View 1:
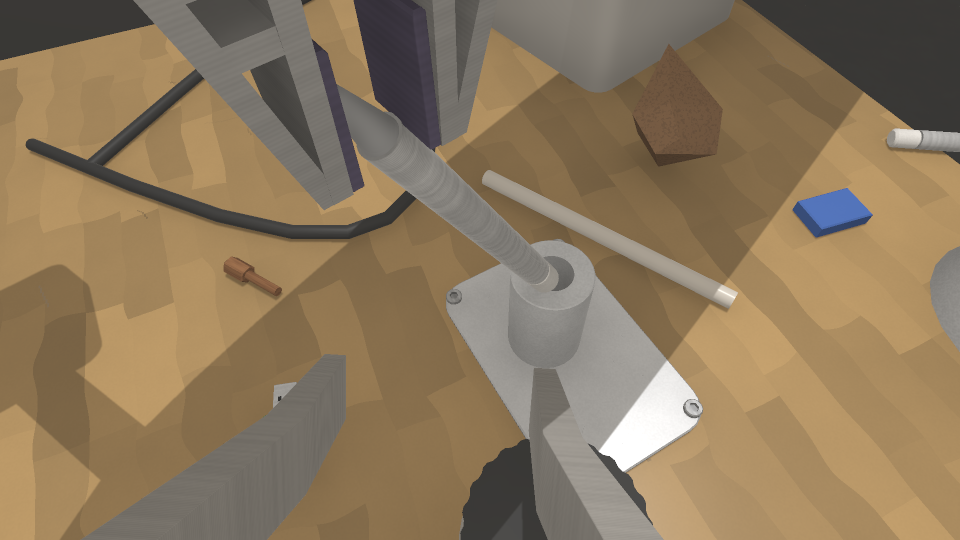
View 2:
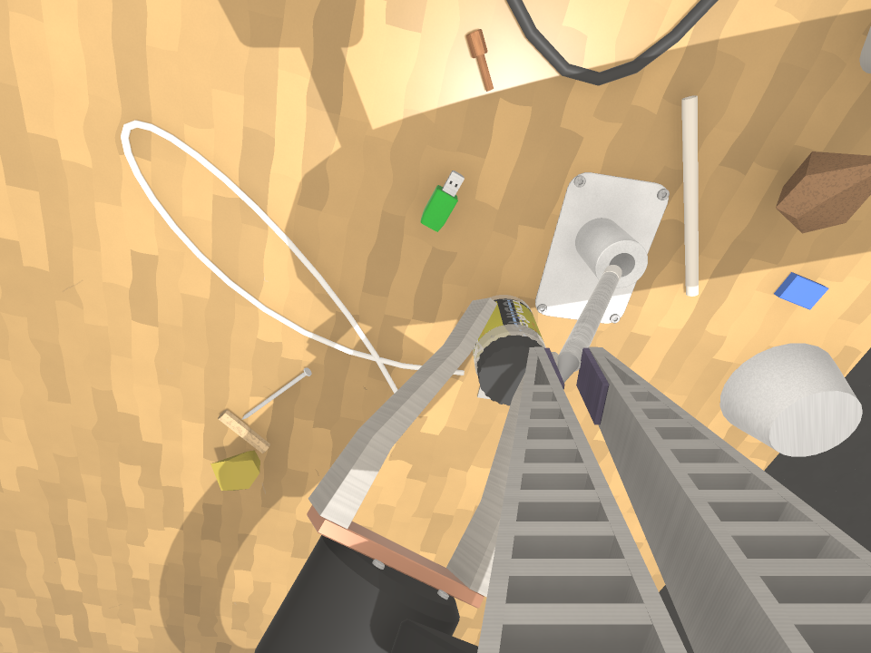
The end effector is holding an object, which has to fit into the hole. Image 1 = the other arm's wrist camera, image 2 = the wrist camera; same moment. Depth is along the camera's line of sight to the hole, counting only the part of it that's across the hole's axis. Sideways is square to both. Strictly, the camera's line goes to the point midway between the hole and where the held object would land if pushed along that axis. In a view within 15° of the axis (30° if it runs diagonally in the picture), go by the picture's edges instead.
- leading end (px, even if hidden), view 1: (545, 279)
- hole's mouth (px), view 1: (552, 273)
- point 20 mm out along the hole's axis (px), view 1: (558, 235)
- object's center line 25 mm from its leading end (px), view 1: (520, 257)
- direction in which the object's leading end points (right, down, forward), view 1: [0.39, 0.27, 0.88]
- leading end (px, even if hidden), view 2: (613, 272)
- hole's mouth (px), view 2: (621, 265)
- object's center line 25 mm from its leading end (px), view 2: (604, 289)
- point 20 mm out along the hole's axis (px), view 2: (635, 280)
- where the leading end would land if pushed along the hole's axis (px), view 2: (611, 269)
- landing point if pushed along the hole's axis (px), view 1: (545, 286)
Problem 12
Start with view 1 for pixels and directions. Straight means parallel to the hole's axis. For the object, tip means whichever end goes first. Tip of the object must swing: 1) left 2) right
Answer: 1
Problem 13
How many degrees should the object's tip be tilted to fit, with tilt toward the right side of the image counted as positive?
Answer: -18°
